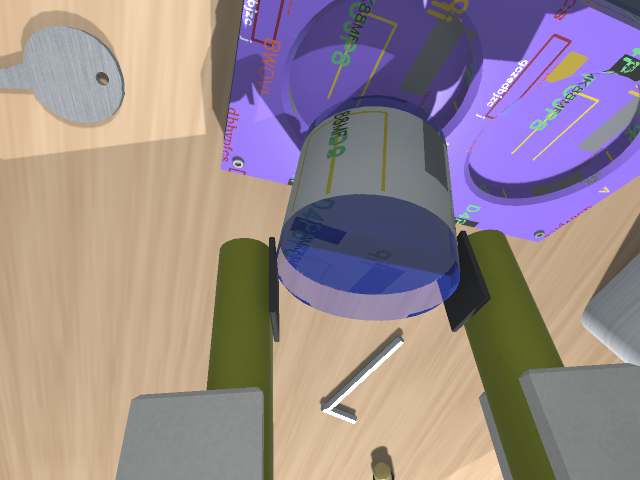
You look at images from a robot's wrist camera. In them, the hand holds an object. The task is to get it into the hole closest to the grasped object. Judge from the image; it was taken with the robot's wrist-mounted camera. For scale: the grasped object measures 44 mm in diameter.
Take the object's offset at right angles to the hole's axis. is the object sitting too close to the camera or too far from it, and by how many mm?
too far from the camera, 17 mm
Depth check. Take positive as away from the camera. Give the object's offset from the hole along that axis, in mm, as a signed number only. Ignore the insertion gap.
+17
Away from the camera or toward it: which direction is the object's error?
Away from the camera.
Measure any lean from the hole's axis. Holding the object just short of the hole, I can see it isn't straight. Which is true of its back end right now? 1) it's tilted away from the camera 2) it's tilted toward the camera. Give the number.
2
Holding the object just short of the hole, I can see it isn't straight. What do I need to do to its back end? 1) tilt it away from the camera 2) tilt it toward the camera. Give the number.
1
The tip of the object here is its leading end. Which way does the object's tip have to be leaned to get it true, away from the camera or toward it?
Toward
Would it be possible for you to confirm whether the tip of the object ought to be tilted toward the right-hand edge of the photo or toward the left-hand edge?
It ought to be tilted toward the left-hand edge.
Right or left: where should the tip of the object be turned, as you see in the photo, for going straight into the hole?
left
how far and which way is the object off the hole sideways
4 mm left
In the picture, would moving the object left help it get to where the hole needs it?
No
